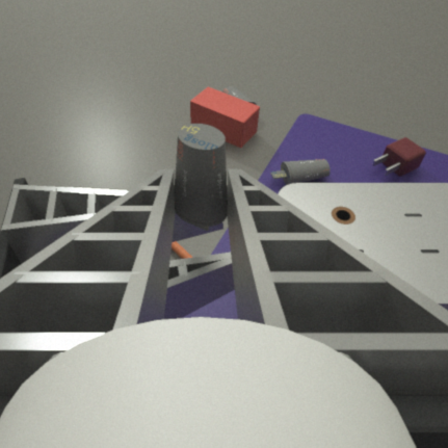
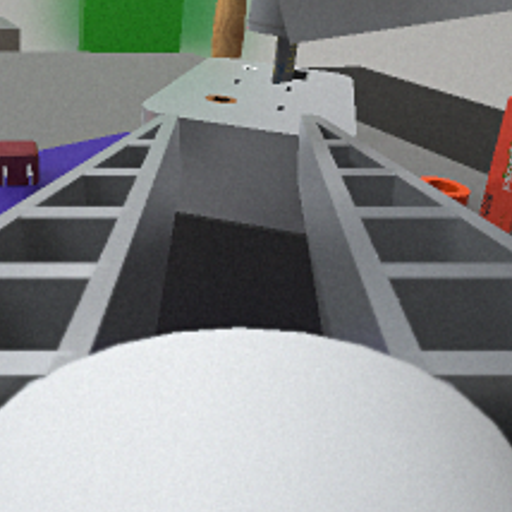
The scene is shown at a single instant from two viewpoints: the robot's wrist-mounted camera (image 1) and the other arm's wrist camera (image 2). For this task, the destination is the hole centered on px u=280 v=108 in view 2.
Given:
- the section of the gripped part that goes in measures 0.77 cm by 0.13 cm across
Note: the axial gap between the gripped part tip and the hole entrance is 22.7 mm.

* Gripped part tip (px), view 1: [200, 226]
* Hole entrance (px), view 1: [354, 251]
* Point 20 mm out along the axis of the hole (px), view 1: [367, 222]
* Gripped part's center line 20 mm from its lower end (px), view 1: [200, 192]
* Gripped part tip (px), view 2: [282, 82]
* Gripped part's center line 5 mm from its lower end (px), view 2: [285, 59]
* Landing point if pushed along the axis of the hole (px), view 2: [269, 176]
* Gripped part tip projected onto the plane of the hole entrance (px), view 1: [200, 259]
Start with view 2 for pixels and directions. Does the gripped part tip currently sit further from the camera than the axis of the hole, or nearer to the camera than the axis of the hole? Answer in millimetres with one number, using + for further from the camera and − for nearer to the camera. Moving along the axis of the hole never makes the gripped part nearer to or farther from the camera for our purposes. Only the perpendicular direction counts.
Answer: -69
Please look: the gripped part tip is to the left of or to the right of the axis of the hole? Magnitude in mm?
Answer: Left, 1 mm
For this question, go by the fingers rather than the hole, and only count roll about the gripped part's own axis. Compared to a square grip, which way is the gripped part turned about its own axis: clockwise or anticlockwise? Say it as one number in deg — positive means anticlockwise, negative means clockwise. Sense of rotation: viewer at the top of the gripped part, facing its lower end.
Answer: -27
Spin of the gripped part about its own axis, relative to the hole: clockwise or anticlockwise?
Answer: Clockwise
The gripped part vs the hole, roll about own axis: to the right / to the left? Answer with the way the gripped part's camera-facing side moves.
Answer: Left
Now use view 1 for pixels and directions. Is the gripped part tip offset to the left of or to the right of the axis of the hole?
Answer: Left
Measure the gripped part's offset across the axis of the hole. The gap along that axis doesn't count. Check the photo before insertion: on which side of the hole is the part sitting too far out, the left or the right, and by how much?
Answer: The left, 64 mm
